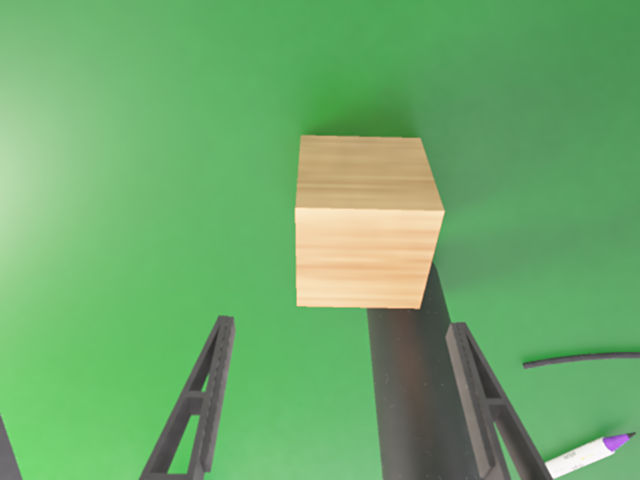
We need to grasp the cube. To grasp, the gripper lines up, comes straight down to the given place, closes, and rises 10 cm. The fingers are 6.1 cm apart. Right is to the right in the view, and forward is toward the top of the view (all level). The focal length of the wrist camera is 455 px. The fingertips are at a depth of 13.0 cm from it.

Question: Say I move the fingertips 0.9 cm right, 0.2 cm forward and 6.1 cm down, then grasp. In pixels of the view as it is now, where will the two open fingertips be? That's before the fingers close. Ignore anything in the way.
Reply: [281, 192] and [439, 198]

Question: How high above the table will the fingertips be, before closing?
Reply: 1.0 cm

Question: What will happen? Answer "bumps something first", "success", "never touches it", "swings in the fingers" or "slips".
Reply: success
